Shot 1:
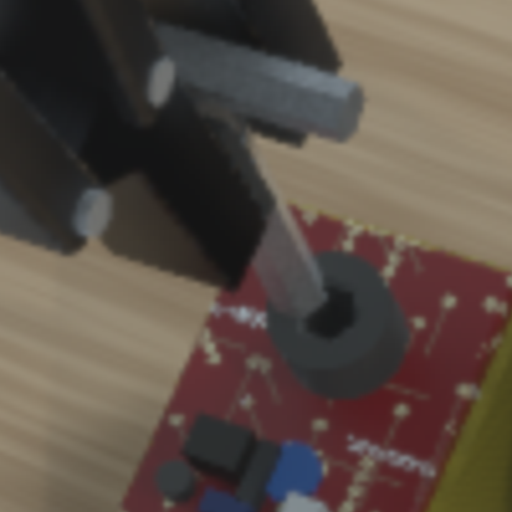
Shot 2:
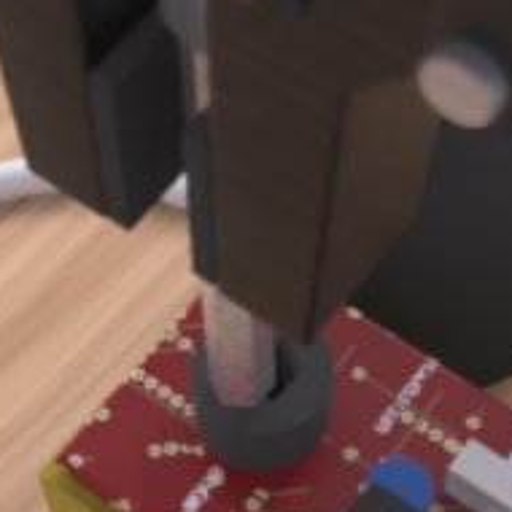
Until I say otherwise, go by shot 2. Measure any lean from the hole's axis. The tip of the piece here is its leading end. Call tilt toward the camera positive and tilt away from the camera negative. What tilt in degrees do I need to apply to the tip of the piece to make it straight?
-3°
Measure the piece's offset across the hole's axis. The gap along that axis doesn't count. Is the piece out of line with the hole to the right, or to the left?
left
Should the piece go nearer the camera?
No
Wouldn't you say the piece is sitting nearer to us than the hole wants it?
Yes
